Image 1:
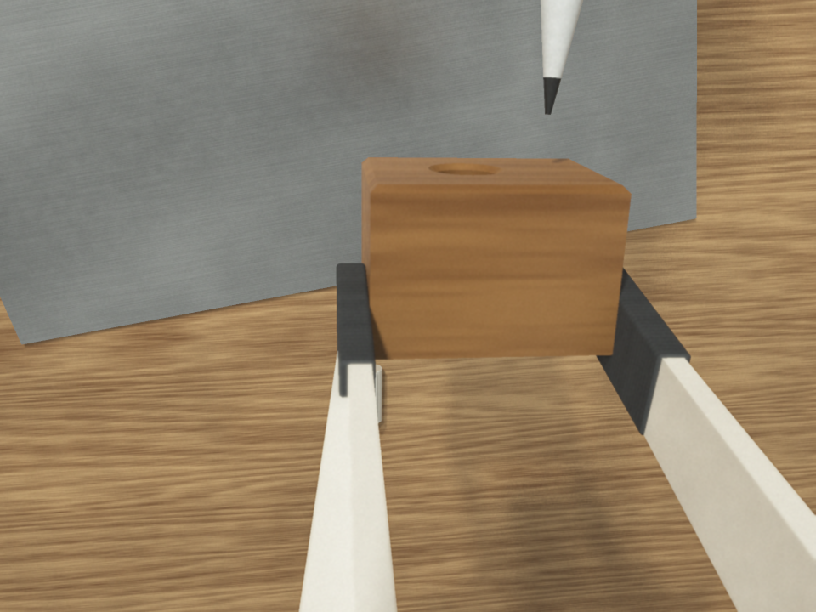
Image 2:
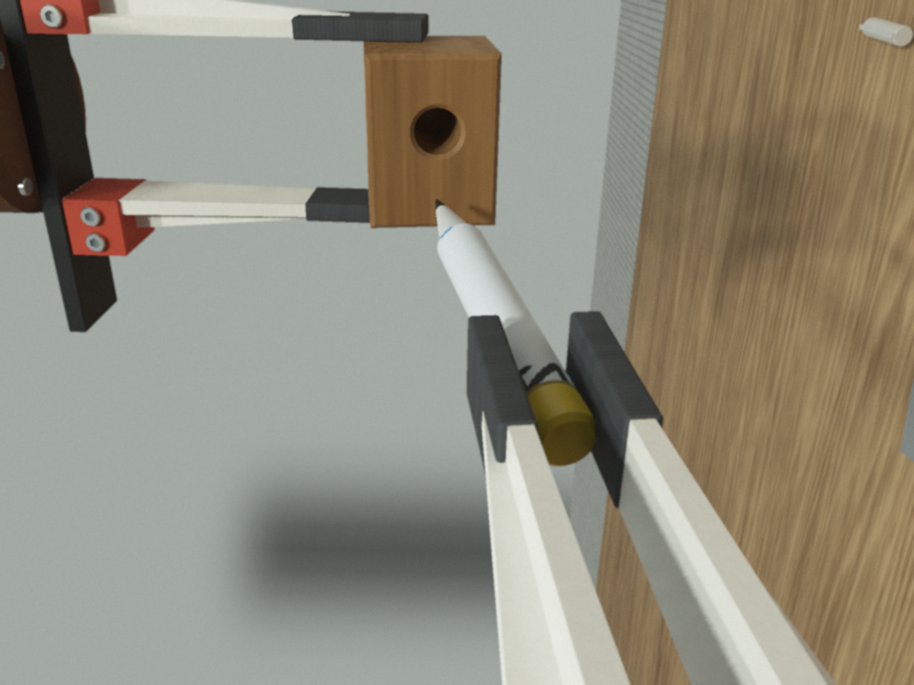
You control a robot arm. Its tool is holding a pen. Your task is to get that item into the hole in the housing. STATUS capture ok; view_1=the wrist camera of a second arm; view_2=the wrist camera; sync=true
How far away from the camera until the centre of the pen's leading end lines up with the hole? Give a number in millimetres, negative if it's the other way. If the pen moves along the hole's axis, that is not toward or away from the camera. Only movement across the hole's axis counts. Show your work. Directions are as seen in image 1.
Image 1: leading end at (547, 114), hole at (466, 169)
Image 2: leading end at (437, 201), hole at (437, 132)
Let g be the gap along the axis, d the offset away from image 1's camera, and s the offset to the right in image 1
s ≈ 14.5 mm
In image 1 it looks 10.4 mm out along the axis: 0.99 g + 0.15 d - 0.01 s = 10.4
In image 2 it looks -6.0 mm across the axis (right is positive): 0.84 d - 0.55 s = -6.0
Solving: g = 10.3 mm, d = 2.4 mm
=> -2.4
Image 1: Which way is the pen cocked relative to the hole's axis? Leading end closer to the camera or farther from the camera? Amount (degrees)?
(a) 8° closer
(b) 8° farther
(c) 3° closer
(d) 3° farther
a
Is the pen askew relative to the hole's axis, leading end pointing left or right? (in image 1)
left
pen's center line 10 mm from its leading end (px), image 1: (554, 58)
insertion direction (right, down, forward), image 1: [-0.02, 0.94, 0.33]
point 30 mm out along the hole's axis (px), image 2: (450, 165)
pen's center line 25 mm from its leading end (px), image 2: (460, 244)
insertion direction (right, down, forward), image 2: [-0.11, -0.46, 0.88]
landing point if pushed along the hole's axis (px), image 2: (433, 188)
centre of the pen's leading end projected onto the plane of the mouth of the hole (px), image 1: (543, 170)
